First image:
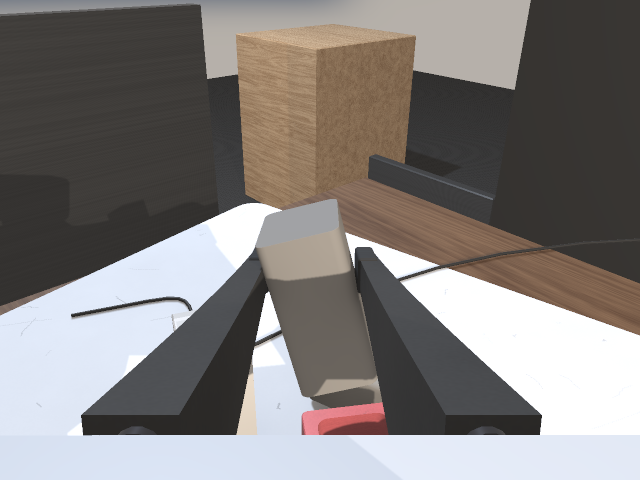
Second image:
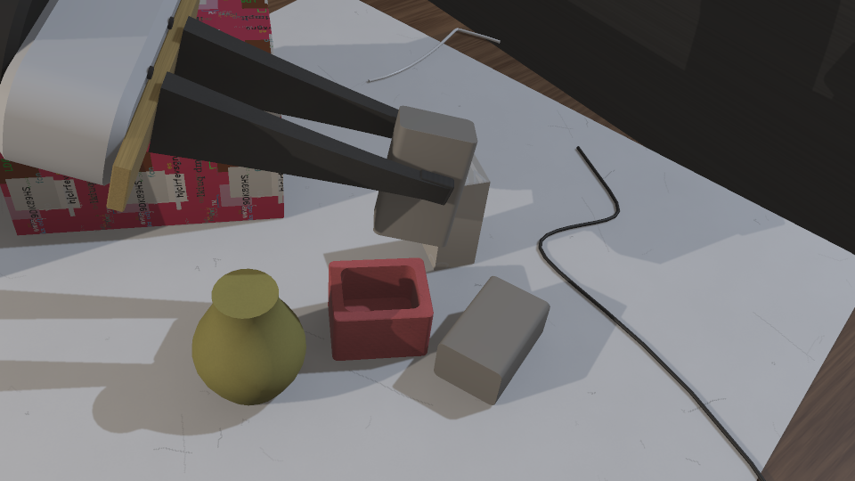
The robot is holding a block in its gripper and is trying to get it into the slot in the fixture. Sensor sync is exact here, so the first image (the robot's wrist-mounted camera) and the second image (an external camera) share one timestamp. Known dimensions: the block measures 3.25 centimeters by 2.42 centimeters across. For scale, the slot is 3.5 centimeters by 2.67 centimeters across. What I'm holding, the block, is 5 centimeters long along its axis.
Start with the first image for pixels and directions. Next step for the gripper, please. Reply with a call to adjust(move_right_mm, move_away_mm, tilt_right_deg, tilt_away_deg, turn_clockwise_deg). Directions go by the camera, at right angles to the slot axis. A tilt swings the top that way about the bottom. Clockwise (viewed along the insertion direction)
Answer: adjust(9.7, -9.8, 16, -7, -9)
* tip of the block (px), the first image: (338, 361)
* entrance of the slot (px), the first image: (362, 454)
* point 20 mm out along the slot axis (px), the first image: (365, 411)
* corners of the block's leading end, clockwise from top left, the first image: (304, 343), (370, 329), (378, 383), (300, 399)
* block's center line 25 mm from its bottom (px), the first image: (319, 295)
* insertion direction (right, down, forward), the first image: [-0.01, 0.88, 0.48]
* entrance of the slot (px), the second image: (380, 287)
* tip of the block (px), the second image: (409, 227)
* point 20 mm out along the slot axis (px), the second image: (382, 258)
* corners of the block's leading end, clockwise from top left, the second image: (374, 207), (443, 221), (446, 248), (373, 234)
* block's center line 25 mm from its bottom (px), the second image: (423, 177)
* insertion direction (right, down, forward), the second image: [-0.10, 0.70, 0.71]
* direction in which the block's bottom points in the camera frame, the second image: [-0.24, 0.84, 0.49]
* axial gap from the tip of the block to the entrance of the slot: 31.7 mm
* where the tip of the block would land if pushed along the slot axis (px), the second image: (404, 275)
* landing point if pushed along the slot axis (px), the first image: (336, 429)

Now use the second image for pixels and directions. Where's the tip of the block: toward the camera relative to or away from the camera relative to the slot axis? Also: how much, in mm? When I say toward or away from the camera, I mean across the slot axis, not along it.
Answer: away, 9.1 mm

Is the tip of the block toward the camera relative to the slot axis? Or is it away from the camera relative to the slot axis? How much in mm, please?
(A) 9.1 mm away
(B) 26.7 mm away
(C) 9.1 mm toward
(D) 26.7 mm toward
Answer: A

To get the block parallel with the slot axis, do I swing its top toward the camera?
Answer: yes

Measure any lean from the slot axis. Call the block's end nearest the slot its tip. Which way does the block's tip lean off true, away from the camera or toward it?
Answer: Toward
